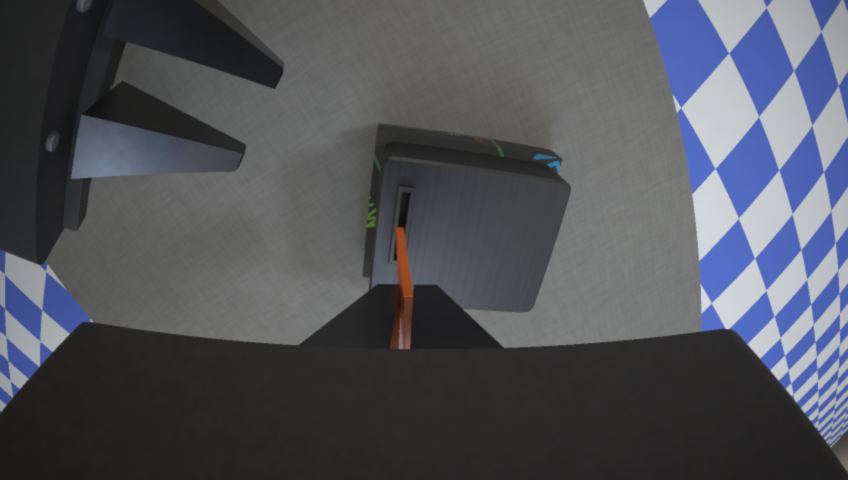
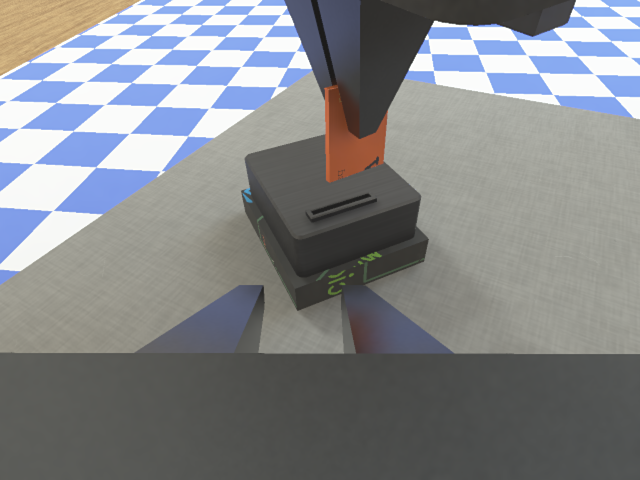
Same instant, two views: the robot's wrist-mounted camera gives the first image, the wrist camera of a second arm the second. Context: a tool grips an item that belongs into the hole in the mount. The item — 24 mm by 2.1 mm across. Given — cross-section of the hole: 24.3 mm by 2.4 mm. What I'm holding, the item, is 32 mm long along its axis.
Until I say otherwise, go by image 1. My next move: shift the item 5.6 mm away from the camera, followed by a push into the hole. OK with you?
No. That move goes the wrong way. Tilt the item's back end 3° left and 3° towards the camera, pivoting on its leading end. Roll it 8° clockwise, as seen from its back end. Move the item 5.6 mm towards the camera. Then guide it straight in.
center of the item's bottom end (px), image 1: [400, 262]
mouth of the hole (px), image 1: [401, 228]
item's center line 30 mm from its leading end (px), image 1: [408, 330]
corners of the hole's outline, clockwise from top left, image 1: [402, 192], [410, 193], [400, 261], [393, 260]
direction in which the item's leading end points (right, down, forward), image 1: [-0.11, -0.50, 0.86]
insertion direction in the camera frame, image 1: [-0.06, -0.46, 0.89]
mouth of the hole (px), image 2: [341, 203]
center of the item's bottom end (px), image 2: [355, 172]
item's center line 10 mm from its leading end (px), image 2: [356, 146]
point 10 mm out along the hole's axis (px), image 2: [342, 181]
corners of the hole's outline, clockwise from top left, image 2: [310, 210], [368, 192], [371, 195], [313, 214]
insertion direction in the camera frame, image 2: [0.03, 0.73, 0.68]
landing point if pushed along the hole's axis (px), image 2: [354, 198]
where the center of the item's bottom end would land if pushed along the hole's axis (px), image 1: [400, 243]
